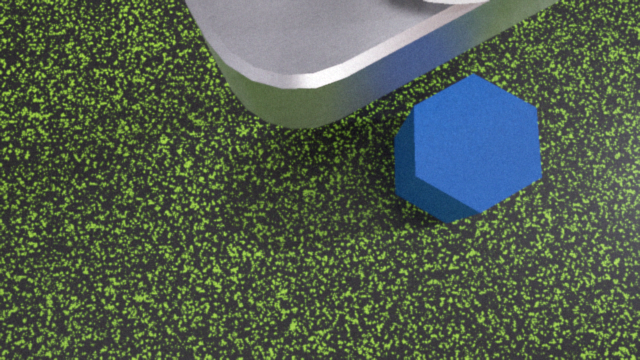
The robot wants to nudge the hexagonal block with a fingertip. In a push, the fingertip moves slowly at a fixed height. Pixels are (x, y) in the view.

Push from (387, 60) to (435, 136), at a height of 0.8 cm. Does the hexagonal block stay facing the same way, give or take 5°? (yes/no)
yes
